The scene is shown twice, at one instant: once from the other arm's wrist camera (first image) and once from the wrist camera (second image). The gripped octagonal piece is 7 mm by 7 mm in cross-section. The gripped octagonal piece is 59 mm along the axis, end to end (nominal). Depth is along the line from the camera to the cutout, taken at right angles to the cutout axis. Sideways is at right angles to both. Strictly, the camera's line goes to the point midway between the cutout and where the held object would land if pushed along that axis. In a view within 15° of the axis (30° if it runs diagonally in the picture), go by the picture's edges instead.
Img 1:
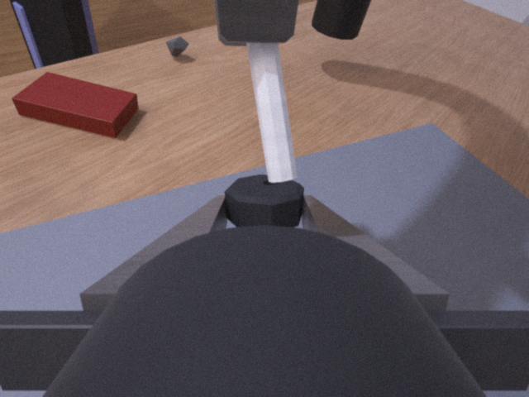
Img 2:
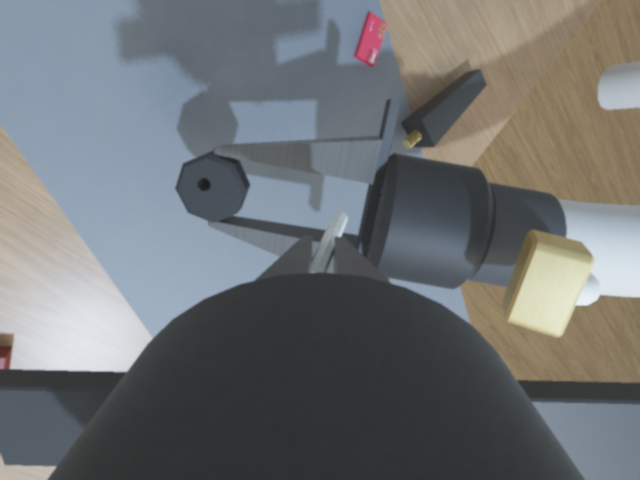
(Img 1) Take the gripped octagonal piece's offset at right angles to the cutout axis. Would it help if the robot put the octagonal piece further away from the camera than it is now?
Yes
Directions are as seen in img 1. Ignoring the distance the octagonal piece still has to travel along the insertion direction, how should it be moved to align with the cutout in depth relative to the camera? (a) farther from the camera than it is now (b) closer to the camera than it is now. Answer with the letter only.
a
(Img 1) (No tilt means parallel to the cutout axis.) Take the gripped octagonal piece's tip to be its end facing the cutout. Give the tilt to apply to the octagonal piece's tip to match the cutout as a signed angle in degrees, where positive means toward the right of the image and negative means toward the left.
-10°
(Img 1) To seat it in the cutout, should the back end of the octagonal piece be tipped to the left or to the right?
right
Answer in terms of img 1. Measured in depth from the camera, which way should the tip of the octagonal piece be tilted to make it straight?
Away from the camera
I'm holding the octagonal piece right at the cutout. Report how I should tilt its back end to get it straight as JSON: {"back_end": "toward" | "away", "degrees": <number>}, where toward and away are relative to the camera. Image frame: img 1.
{"back_end": "toward", "degrees": 11}
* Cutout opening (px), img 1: (270, 182)
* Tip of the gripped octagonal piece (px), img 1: (282, 179)
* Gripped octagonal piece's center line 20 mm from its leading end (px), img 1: (270, 100)
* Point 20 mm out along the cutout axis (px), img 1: (270, 145)
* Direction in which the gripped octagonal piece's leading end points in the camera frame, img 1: [0.16, 0.97, 0.19]
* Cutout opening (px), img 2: (204, 184)
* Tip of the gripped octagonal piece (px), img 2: (340, 217)
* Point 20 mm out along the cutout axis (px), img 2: (192, 192)
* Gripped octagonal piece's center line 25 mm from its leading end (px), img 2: (330, 239)
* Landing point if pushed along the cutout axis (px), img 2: (338, 203)
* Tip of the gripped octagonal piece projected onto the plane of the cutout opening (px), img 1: (280, 271)
